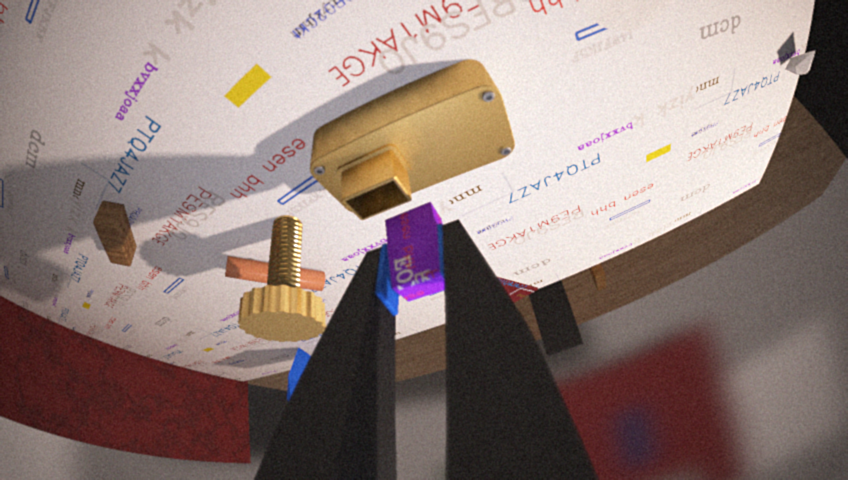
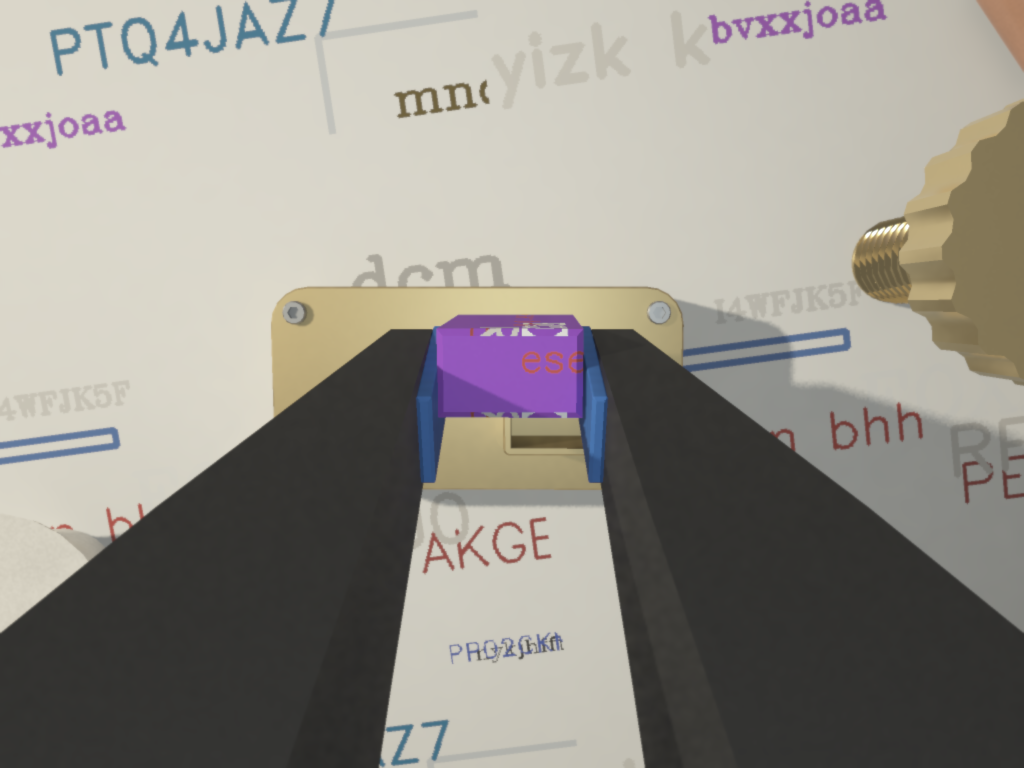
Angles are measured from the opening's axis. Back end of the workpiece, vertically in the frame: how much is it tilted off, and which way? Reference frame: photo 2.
3°, down

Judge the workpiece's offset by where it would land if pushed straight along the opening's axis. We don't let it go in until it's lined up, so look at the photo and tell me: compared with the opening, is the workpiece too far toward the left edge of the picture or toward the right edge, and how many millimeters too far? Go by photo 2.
Toward the left edge, 10.1 mm

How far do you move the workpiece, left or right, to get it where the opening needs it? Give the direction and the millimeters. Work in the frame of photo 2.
10.1 mm right

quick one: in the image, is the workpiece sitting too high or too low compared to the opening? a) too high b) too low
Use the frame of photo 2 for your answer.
a
